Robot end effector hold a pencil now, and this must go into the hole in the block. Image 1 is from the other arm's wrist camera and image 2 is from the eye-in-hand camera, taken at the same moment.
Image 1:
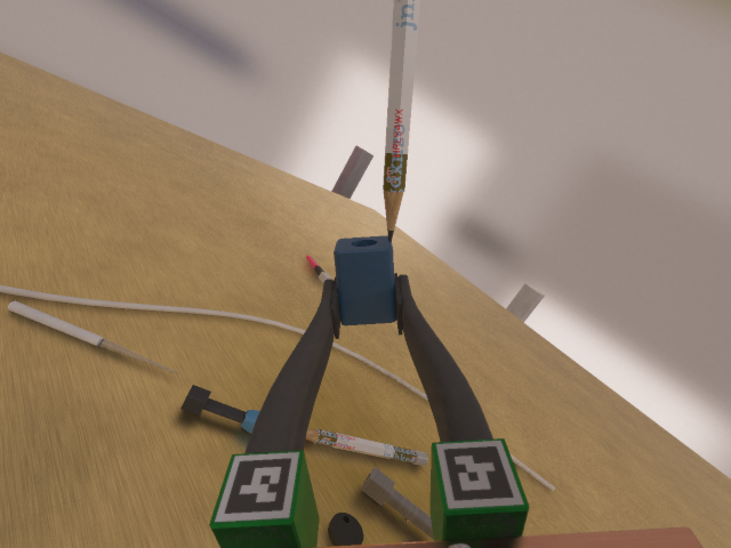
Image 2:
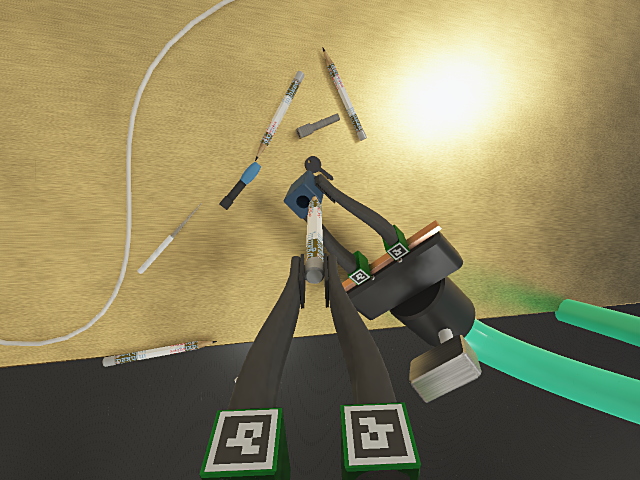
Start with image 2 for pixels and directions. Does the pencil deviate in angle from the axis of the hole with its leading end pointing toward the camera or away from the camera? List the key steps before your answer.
If it were straight, the pencil would be seen about 23° from end-on
It's seen about 19° from end-on
Its back end leans 23 - 19 = 4° toward the camera, so its leading end points away from the camera
Answer: Away
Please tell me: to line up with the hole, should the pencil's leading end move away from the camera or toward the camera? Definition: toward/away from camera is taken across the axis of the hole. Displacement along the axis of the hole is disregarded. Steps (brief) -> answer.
Image 2: leading end at (314, 195), hole at (303, 201)
Image 1: leading end at (390, 242), hole at (364, 243)
Let g be the gap along the axis, d the offset away from image 2's camera, and s the offset to the right in image 2
s ≈ 7.4 mm
In image 2 it looks -7.9 mm out along the axis: 0.42 g + 0.91 d - 0.03 s = -7.9
In image 1 it looks -0.4 mm out along the axis: 0.97 g - 0.12 d - 0.22 s = -0.4
Solving: g = 0.2 mm, d = -8.5 mm
Answer: Away
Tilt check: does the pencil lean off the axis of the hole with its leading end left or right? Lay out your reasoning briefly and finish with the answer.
Leading end at (314, 195)
50 mm back along its center line: (314, 220)
If it were straight, that would be at (306, 223)
The difference has a component of 6.7 px right
At about 1.48 px/mm, that's 6.7 / 1.48 = 4.5 mm
Its back end leans asin(4.5 / 50) = 5° that way, so its leading end points left
Answer: Left
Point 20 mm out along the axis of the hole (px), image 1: (360, 196)
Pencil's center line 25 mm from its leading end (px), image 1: (394, 182)
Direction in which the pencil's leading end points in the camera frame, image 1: [-0.05, 0.92, 0.39]
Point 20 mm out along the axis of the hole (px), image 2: (299, 212)
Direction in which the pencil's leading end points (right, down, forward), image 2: [-0.03, -0.48, 0.88]
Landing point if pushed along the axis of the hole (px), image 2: (314, 195)
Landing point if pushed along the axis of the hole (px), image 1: (390, 242)
